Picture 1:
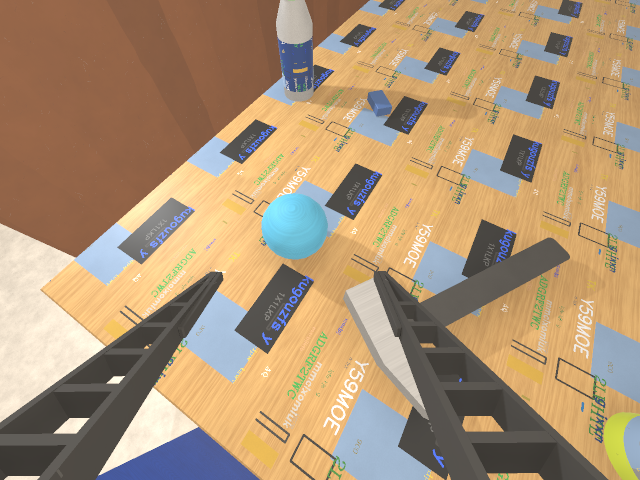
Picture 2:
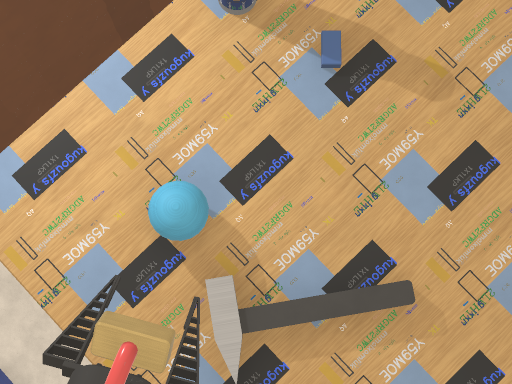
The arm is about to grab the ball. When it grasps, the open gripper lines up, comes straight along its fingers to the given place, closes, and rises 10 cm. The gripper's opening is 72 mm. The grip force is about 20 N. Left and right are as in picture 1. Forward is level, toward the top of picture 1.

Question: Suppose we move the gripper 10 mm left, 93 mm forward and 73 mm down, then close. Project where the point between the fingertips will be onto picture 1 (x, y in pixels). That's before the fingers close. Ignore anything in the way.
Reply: [297, 203]

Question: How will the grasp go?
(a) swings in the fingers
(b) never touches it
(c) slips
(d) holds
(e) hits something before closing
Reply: c

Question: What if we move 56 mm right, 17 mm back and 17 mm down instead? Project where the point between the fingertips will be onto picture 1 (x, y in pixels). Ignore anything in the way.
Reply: [409, 318]

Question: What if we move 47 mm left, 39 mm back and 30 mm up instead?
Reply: [131, 365]

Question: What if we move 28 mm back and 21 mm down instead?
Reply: [299, 341]

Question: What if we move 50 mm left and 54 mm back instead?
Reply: [160, 412]

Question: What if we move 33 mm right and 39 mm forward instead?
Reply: [361, 207]

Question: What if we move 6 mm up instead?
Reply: [297, 271]

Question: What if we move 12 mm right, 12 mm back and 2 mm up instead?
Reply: [323, 300]
